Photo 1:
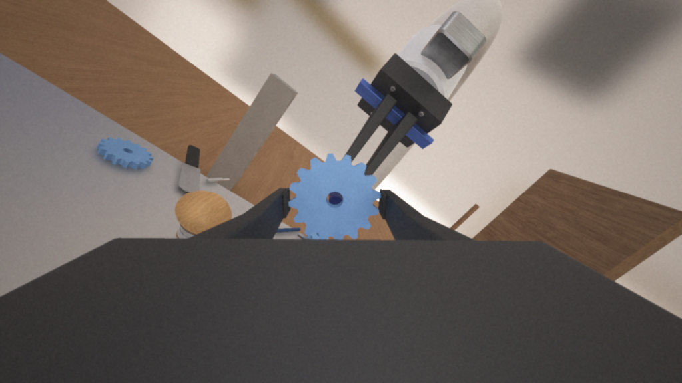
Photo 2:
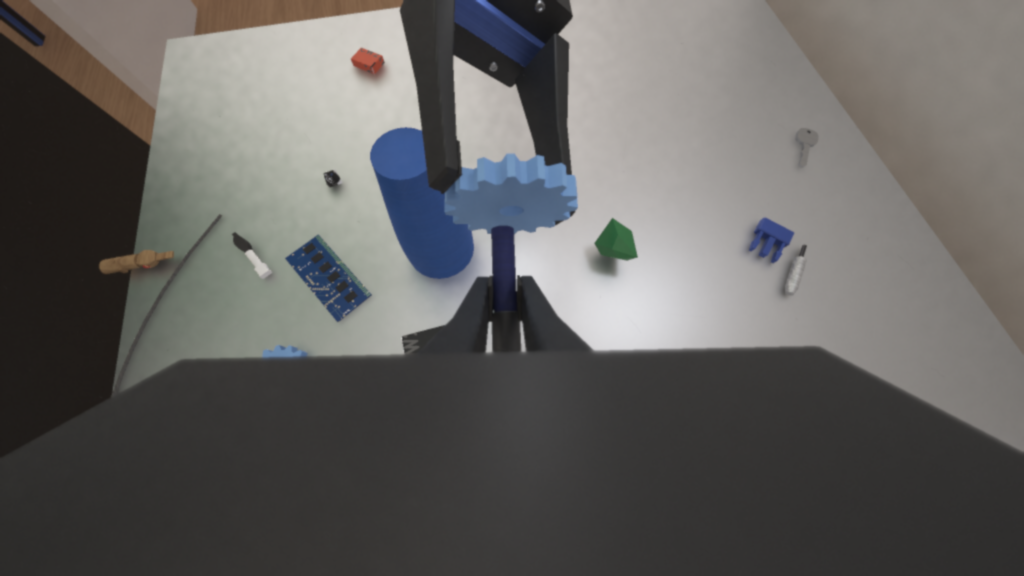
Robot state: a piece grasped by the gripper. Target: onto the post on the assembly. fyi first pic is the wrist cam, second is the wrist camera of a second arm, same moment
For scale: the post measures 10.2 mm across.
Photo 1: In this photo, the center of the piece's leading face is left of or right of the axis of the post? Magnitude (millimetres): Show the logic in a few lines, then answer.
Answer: Leading end at (334, 197), post at (335, 203)
Gap along the axis ≈ 6.7 mm
Pushed straight on, it lands at (334, 195)
Its miss has a component of 0.8 px left
Scale that way ≈ 1.46 px/mm
Offset = 0.8 / 1.46 = 0.5 mm
Answer: left, 0.5 mm

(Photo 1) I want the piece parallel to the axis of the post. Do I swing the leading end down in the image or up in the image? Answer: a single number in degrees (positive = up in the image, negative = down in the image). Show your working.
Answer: Leading end at (334, 197)
10 mm back along its center line: (334, 200)
If it were straight, that would be at (334, 200)
The difference has a component of 0.0 px up in the image
At about 1.59 px/mm, that's 0.0 / 1.59 = 0.0 mm
Its back end leans asin(0.0 / 10) = 0° that way
Answer: 0

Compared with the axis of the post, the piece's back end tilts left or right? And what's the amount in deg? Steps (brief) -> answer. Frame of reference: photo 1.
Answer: Leading end at (334, 197)
10 mm back along its center line: (334, 200)
If it were straight, that would be at (334, 200)
The difference has a component of 0.0 px right
At about 1.63 px/mm, that's 0.0 / 1.63 = 0.0 mm
Its back end leans asin(0.0 / 10) = 0° that way
Answer: 0°

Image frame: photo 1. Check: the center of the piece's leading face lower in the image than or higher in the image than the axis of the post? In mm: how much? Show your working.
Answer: Leading end at (334, 197), post at (335, 203)
Gap along the axis ≈ 6.7 mm
Pushed straight on, it lands at (334, 195)
Its miss has a component of 8.4 px up in the image
Scale that way ≈ 1.42 px/mm
Offset = 8.4 / 1.42 = 5.9 mm
Answer: higher, 5.9 mm

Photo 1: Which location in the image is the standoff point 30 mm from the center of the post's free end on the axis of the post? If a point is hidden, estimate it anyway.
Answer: (335, 215)

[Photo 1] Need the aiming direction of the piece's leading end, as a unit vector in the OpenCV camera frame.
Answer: [-0.02, -0.17, 0.99]

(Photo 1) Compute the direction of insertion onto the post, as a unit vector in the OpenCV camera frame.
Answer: [-0.02, -0.17, 0.99]

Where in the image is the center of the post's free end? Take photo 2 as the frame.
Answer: (502, 229)

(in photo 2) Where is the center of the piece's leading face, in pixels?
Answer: (511, 211)

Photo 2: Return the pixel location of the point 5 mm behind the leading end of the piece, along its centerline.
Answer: (511, 200)

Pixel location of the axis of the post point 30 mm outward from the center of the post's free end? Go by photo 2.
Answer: (500, 168)

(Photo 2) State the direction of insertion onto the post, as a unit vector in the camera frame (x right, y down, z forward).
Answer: [0.04, 0.98, -0.21]

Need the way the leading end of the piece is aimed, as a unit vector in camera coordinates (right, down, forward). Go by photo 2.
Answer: [0.04, 0.98, -0.21]

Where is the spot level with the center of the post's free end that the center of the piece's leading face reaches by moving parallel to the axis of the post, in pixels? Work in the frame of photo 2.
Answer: (512, 225)

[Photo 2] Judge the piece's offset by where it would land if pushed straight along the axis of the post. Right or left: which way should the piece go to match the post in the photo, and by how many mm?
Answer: Left, 4.2 mm
